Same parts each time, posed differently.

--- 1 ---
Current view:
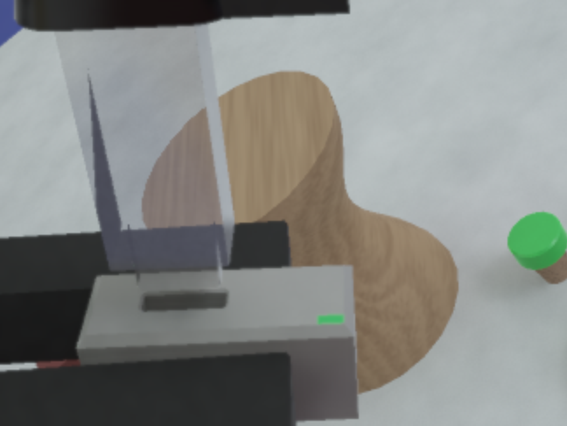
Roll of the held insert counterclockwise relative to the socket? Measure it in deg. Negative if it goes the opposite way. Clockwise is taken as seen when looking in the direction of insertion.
0
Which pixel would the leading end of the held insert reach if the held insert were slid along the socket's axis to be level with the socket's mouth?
(184, 300)

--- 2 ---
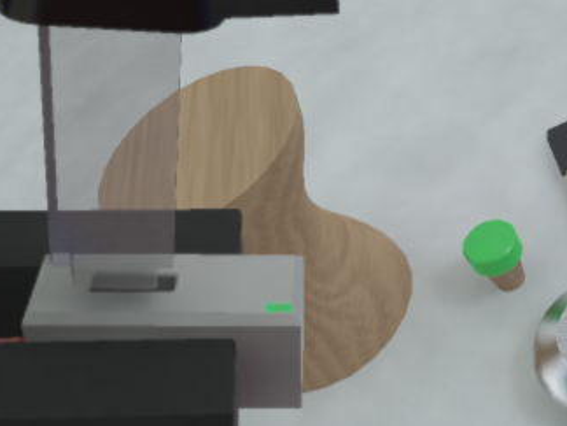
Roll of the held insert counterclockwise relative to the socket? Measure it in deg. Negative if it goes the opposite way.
6
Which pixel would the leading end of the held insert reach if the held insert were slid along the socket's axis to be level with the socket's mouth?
(116, 290)

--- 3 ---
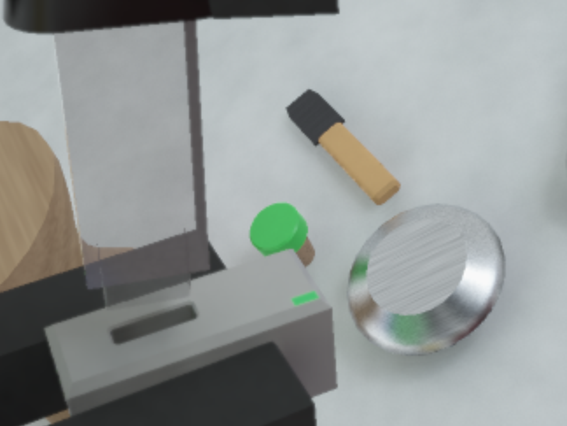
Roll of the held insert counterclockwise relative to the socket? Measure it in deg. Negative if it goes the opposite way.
-7
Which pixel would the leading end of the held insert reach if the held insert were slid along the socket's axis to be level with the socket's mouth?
(153, 322)

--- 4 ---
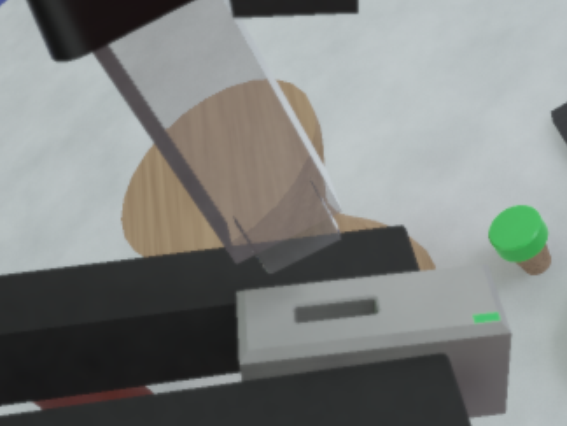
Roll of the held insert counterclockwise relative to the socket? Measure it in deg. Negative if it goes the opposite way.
7
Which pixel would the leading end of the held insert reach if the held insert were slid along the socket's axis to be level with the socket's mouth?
(307, 298)

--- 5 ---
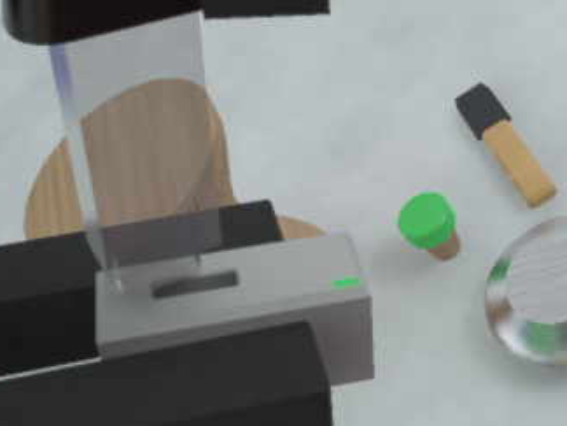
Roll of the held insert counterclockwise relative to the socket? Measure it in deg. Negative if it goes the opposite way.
17
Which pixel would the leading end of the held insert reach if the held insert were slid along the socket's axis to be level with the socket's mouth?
(161, 288)

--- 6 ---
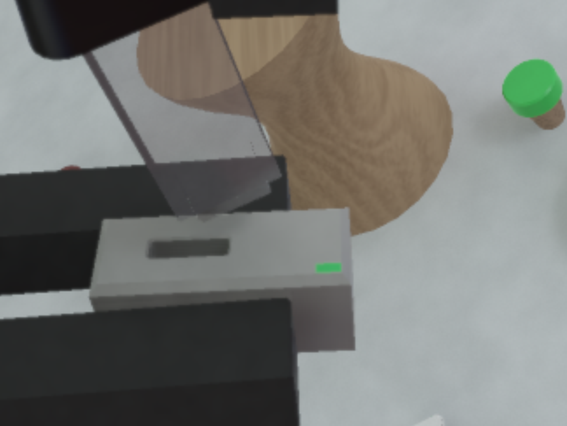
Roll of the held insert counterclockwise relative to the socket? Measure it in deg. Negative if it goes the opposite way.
20
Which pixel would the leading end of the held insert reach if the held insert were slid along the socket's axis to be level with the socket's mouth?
(236, 218)

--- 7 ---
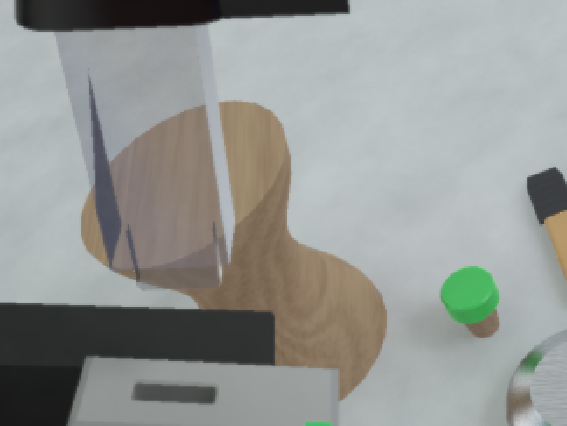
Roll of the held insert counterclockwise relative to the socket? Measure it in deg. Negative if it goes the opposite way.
0
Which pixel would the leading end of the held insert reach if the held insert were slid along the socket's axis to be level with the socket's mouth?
(181, 364)

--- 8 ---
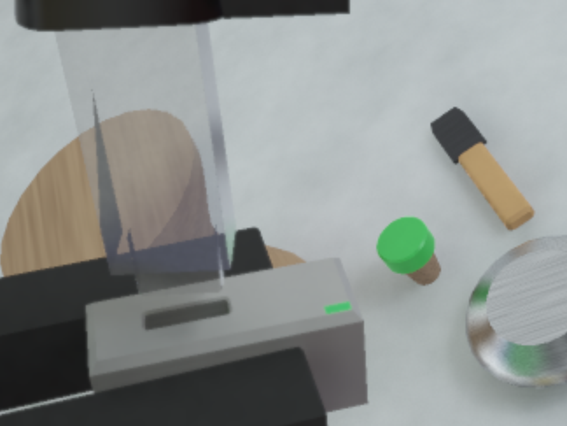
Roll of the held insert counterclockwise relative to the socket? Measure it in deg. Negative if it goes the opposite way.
-13
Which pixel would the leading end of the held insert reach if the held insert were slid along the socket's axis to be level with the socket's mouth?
(186, 312)
